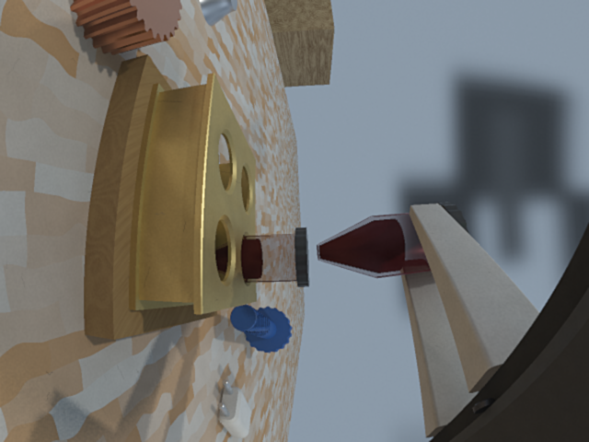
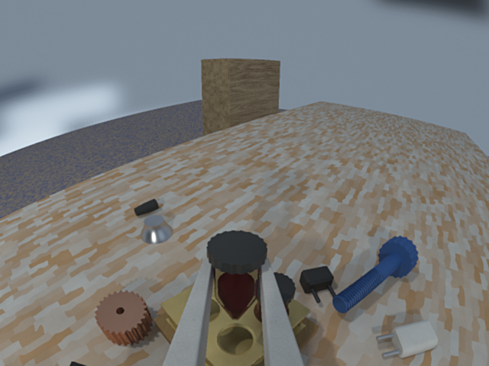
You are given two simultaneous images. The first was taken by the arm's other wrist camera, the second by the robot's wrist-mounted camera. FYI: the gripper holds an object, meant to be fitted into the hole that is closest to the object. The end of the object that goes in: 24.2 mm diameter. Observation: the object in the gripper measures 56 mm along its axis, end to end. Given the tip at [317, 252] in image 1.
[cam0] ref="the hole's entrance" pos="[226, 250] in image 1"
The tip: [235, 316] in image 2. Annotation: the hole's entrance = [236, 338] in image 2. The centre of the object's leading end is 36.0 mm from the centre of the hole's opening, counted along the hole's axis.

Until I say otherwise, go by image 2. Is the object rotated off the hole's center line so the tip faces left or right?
left
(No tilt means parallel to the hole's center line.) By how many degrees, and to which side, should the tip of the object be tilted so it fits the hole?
2° to the right
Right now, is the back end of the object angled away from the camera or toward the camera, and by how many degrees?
Away from the camera, 5 degrees
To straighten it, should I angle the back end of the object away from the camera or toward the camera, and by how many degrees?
Toward the camera, 5 degrees
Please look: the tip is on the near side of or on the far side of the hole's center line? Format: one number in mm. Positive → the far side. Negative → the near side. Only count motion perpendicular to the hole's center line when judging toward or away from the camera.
-3
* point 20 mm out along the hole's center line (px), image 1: [276, 248]
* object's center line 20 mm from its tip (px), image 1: [369, 247]
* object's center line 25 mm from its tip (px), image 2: [235, 289]
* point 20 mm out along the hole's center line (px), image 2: [235, 325]
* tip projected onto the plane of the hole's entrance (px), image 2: [236, 342]
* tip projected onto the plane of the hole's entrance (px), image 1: [224, 255]
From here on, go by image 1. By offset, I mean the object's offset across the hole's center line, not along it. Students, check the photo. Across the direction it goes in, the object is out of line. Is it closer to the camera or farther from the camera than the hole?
Closer
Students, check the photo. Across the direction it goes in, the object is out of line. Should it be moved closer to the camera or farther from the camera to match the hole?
Farther
